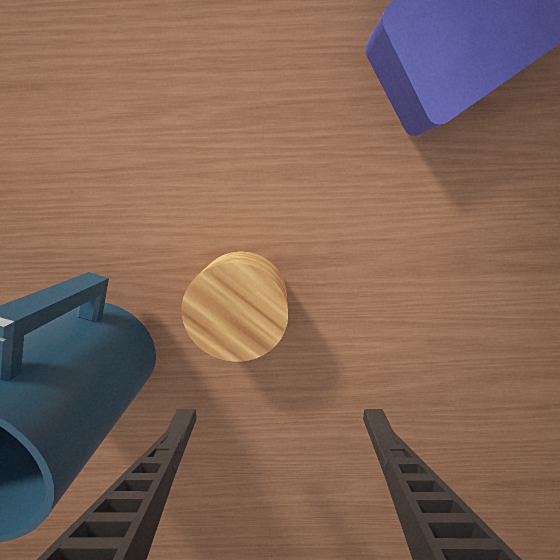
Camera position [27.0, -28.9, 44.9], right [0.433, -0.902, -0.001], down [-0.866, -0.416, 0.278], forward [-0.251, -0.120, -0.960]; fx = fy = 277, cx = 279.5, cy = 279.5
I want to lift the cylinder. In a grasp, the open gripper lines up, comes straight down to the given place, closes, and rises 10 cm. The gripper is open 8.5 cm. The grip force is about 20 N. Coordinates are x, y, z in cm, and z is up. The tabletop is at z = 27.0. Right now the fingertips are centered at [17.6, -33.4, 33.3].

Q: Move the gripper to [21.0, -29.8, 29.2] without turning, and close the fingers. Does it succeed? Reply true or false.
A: true

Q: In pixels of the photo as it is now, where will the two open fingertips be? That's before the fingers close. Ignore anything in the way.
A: [180, 300] and [321, 300]
